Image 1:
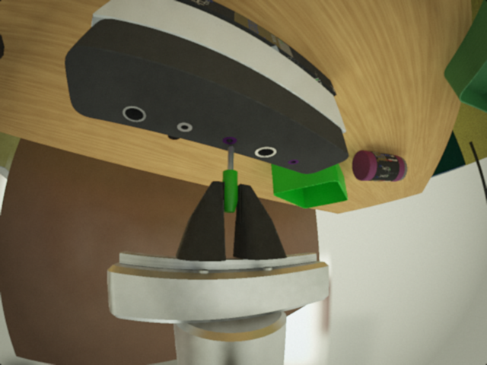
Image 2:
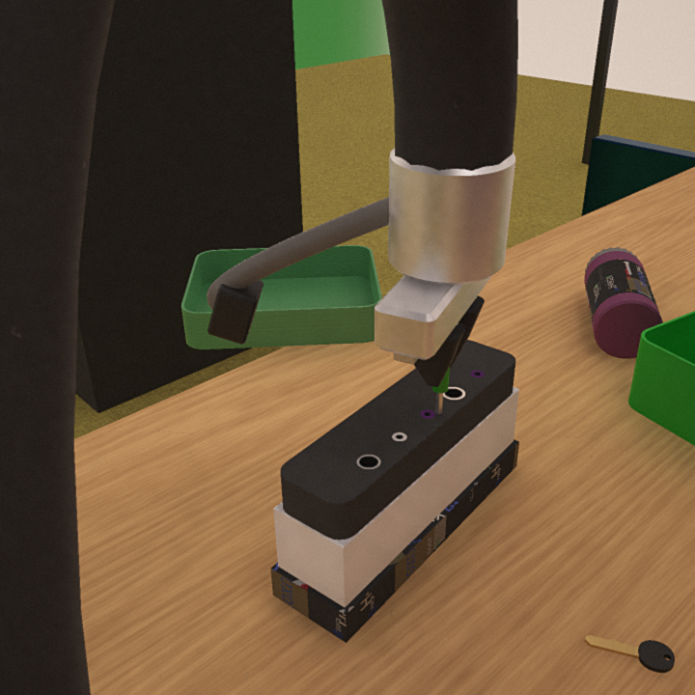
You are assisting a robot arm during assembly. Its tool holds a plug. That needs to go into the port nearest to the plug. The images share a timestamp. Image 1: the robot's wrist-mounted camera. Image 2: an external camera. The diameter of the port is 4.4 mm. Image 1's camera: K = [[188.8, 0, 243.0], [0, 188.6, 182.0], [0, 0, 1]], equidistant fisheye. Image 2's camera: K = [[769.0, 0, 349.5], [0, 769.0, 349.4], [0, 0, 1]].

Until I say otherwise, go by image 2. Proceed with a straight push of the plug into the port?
No. Shift the plug 6.8 mm to the left and 0.8 mm nearer to the camera. Then push it straight in.
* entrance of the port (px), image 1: [229, 140]
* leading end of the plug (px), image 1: [231, 147]
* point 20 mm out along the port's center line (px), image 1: [229, 169]
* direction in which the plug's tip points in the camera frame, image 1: [0.00, -0.95, 0.32]
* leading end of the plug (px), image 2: [438, 412]
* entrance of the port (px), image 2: [427, 414]
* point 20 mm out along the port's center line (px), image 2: [428, 386]
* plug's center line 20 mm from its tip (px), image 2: [440, 386]
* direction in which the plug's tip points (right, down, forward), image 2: [0.01, 0.85, 0.52]
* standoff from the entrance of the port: 0.8 mm
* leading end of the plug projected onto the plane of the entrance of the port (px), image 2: [438, 414]
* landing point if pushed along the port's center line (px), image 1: [231, 145]
